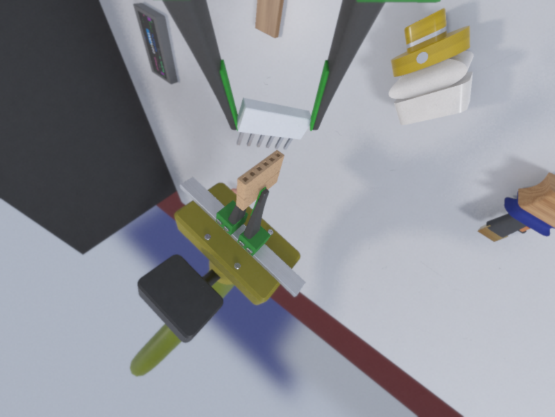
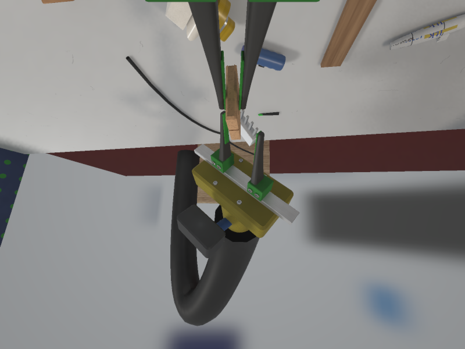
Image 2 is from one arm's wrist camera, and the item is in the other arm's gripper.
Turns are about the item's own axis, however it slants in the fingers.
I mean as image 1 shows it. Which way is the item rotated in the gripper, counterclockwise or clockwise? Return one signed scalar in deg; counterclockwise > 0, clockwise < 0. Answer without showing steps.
13
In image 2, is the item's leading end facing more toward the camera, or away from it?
Toward
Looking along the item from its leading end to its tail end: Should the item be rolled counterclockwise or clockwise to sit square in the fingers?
Counterclockwise
